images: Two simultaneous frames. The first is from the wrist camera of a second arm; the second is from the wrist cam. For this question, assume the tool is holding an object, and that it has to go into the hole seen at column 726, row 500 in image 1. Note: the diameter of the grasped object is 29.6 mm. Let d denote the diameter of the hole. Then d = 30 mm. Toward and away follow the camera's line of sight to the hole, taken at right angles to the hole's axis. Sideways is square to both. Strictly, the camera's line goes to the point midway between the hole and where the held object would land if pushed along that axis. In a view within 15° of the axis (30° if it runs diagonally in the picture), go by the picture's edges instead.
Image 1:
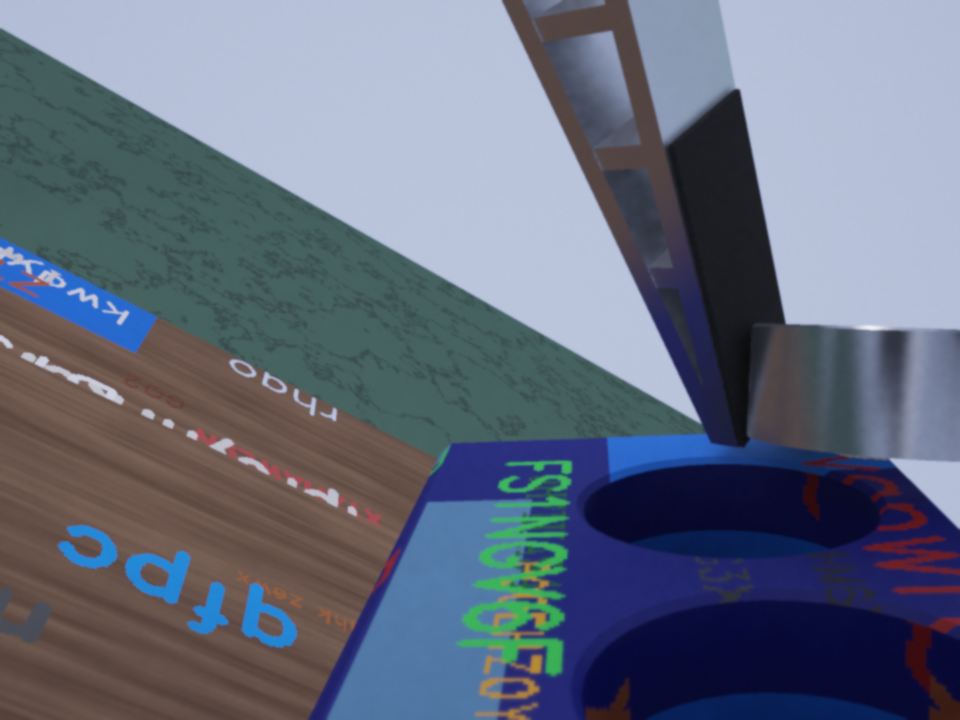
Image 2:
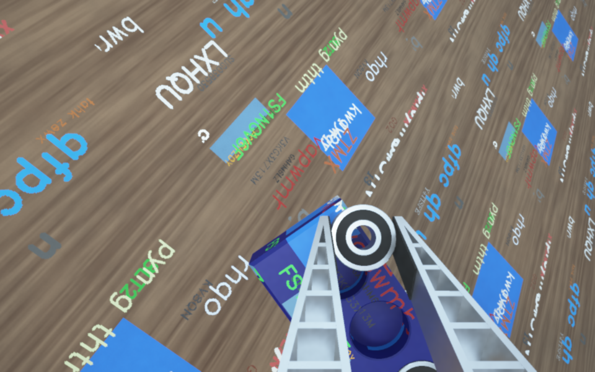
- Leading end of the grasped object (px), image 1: (885, 443)
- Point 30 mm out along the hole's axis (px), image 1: (720, 211)
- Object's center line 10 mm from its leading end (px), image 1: (889, 353)
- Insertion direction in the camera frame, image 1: [0.07, 0.98, 0.19]
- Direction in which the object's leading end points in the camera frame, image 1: [-0.04, 1.00, 0.03]
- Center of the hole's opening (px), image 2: (337, 270)
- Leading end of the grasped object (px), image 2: (359, 236)
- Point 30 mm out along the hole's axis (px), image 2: (345, 293)
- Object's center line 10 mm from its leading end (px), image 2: (362, 237)
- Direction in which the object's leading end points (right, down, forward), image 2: [0.01, 0.10, 1.00]
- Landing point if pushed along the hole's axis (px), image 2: (358, 235)
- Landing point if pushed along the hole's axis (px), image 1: (884, 468)
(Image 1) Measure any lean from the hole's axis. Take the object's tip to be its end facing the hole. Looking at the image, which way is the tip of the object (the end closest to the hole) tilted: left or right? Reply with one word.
left
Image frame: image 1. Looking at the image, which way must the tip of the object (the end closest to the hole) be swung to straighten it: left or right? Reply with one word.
right
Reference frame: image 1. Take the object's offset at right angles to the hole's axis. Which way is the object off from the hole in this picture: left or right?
right
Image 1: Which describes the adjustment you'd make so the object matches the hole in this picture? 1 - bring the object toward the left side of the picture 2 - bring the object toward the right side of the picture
1
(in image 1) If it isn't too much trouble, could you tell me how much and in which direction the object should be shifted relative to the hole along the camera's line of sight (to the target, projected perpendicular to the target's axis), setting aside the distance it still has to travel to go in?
12.5 mm toward the camera
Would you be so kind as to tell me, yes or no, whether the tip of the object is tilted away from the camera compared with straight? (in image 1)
No
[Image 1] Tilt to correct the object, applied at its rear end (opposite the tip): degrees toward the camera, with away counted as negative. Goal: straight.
10°
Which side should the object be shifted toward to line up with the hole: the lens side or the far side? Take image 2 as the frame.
the far side
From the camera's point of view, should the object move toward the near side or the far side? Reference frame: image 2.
Toward the far side.
